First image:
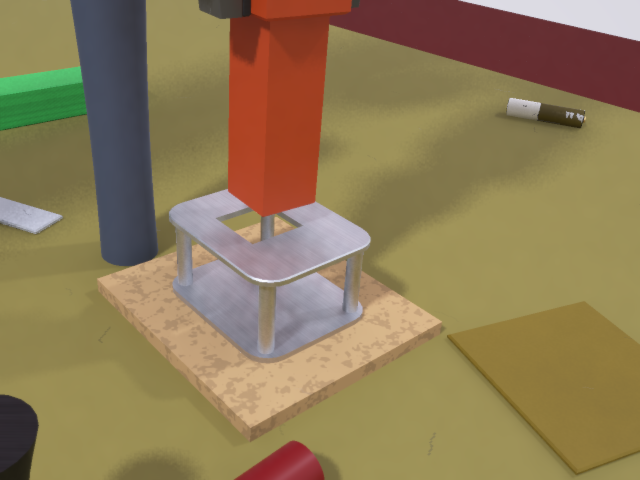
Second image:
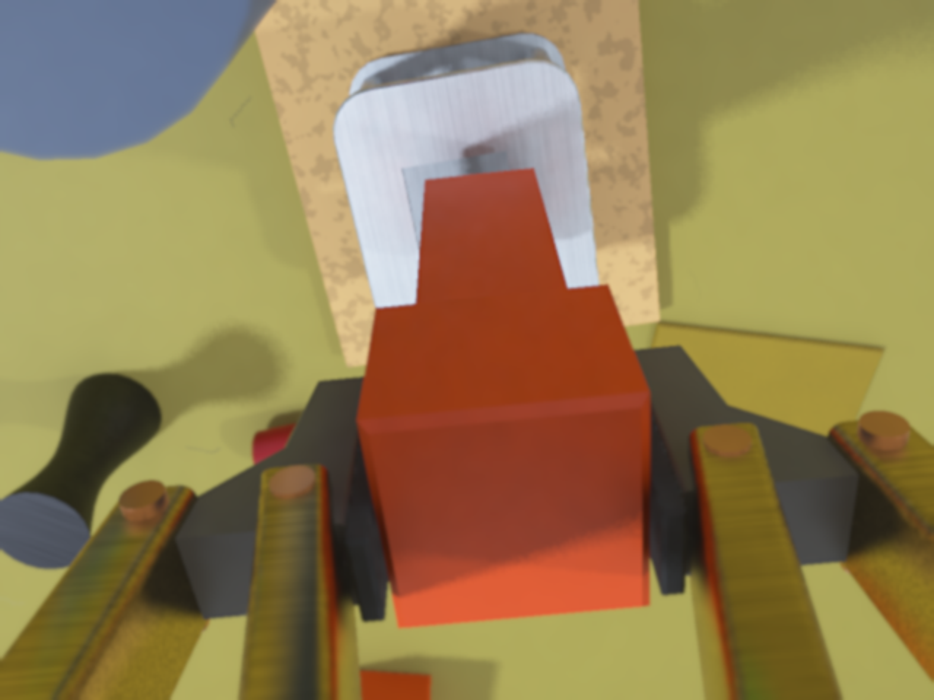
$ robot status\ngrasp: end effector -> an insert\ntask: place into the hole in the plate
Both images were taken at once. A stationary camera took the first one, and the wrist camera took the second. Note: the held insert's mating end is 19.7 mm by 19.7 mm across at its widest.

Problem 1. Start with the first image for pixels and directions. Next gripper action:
Roll the insert 4 degrees counterclockwise, as seen from its rear end. Shift the insert 3.6 mm left and 1.9 mm towards the camera. Then slide it straight in.
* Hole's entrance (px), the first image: [259, 221]
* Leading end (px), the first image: [271, 198]
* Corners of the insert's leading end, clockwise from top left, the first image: [229, 192], [278, 180], [312, 203], [262, 217]
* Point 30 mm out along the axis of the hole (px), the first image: [261, 133]
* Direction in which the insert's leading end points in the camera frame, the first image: [-0.07, 0.87, 0.49]
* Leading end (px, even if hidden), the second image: [484, 224]
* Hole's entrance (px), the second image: [462, 209]
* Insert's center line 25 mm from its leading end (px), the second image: [489, 280]
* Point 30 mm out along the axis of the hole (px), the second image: [461, 273]
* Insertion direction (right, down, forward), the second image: [0.00, -0.49, 0.87]
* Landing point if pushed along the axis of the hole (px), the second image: [483, 209]
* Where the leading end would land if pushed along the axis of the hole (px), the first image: [270, 219]
